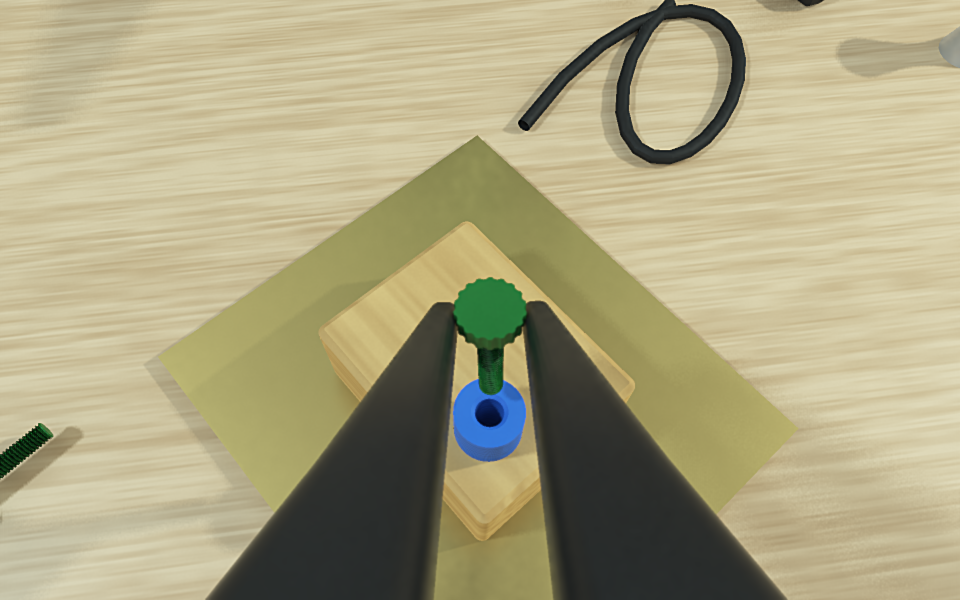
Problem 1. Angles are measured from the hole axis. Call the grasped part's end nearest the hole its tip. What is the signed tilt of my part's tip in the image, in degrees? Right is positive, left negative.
3°
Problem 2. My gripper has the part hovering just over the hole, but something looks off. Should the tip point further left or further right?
Further left.
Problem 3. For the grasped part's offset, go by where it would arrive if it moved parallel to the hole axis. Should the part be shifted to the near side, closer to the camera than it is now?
Yes
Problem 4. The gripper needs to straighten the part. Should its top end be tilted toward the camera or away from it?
toward
